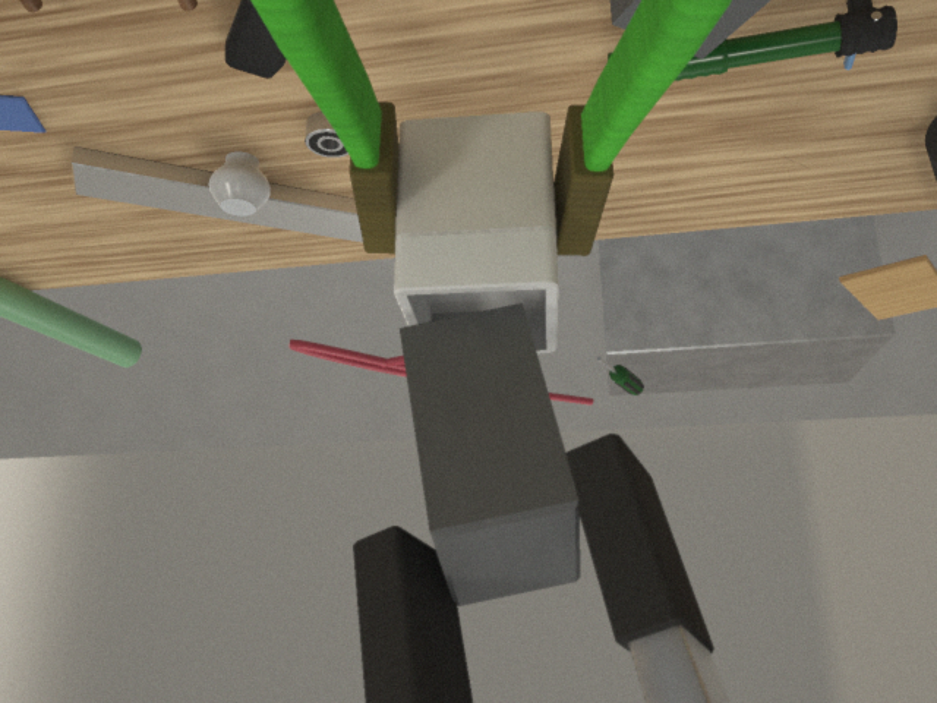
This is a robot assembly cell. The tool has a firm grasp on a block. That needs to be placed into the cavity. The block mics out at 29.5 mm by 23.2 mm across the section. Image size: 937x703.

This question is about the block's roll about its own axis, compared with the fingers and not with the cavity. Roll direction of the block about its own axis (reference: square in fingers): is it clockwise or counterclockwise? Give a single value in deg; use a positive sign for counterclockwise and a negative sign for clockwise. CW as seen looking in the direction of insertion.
-22

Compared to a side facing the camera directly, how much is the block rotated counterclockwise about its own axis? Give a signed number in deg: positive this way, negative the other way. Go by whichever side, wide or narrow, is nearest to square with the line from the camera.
-1

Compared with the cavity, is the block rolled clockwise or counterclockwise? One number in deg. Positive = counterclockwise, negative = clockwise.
-1

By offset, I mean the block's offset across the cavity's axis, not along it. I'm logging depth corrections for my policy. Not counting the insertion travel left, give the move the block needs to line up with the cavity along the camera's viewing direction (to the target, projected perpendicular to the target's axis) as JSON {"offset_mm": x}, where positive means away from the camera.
{"offset_mm": -2.8}

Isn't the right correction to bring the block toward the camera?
Yes

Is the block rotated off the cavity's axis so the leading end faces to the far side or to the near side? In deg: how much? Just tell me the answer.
Far side, 19°

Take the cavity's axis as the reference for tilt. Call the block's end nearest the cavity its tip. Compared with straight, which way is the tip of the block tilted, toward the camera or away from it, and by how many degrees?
Away from the camera, 19°

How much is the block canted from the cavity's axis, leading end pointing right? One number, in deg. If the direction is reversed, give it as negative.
-10

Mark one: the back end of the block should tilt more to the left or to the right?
left
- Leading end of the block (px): (469,360)
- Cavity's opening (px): (482,325)
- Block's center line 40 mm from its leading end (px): (508,542)
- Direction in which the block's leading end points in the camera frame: [-0.17, -0.76, 0.63]
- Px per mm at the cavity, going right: 5.0
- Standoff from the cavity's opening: 6.5 mm
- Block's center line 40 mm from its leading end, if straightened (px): (469,567)
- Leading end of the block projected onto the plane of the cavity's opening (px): (468,330)
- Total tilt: 22°
